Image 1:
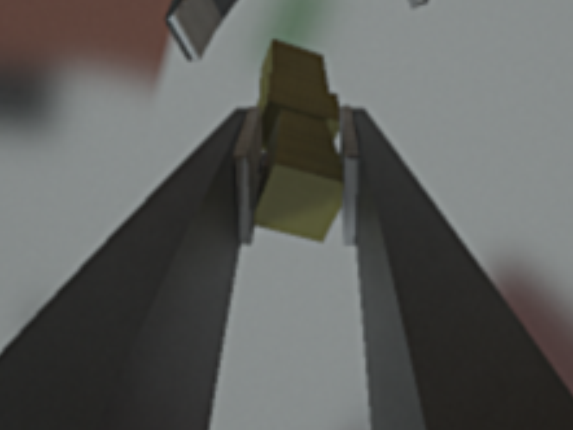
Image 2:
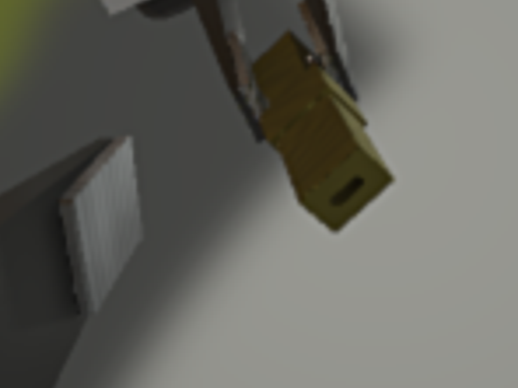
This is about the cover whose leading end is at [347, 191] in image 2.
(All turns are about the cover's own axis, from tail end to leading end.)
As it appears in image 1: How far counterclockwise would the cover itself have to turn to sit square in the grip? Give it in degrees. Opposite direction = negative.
21
